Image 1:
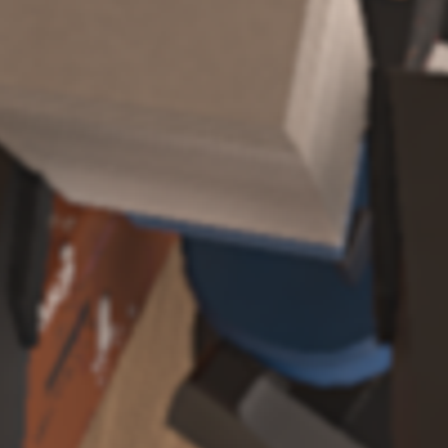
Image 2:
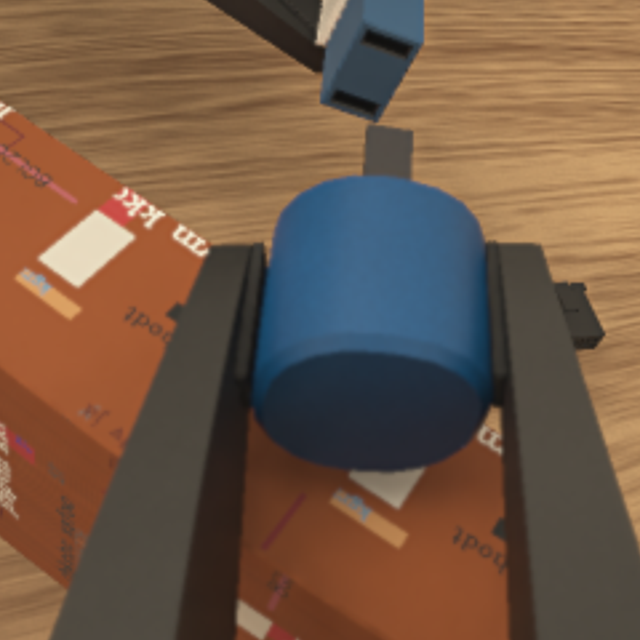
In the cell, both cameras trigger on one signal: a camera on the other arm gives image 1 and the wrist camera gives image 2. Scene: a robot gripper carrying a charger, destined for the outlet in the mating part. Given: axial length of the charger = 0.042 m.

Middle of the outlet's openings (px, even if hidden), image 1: (250, 186)
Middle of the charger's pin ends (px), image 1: (293, 212)
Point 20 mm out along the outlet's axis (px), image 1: (275, 226)
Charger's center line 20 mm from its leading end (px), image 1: (309, 244)
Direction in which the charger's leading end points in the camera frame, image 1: [-0.05, -0.17, -0.98]
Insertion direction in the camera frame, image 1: [-0.06, -0.17, -0.98]
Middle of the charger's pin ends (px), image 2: (381, 162)
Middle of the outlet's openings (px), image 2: (370, 74)
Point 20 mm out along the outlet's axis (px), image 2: (365, 159)
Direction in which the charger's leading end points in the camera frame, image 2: [-0.01, -0.79, 0.61]
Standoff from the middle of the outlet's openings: 21 mm
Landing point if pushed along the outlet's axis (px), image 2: (385, 72)
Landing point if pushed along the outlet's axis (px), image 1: (270, 168)
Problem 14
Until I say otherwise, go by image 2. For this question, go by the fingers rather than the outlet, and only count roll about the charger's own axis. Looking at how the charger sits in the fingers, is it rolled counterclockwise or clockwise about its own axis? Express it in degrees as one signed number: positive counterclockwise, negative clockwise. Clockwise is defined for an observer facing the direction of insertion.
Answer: -12
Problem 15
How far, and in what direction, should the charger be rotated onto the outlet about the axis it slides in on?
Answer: 13 degrees clockwise
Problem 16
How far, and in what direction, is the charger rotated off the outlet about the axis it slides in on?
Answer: 13 degrees counterclockwise
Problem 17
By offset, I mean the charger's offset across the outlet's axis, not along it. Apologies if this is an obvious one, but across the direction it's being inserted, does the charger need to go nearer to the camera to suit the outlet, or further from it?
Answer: further
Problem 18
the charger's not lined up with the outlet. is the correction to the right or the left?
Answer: to the left
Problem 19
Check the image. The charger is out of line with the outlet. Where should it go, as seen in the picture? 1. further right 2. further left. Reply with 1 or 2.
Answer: 2
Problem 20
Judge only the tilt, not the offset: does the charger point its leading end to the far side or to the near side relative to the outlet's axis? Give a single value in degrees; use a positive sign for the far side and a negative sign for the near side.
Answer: -1
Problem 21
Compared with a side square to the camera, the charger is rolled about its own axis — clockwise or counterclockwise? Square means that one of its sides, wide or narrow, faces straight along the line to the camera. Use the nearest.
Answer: Clockwise
